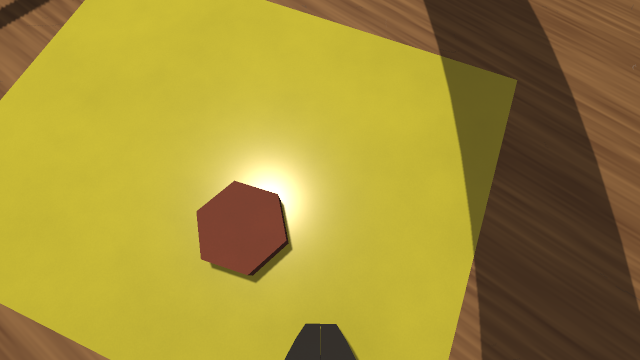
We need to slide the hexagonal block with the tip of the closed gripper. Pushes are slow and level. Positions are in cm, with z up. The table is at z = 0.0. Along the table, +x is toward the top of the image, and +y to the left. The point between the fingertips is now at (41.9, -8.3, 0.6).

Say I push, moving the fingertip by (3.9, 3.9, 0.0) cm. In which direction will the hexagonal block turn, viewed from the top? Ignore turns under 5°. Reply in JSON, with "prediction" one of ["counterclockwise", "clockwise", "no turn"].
{"prediction": "clockwise"}

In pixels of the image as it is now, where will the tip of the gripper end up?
(245, 251)
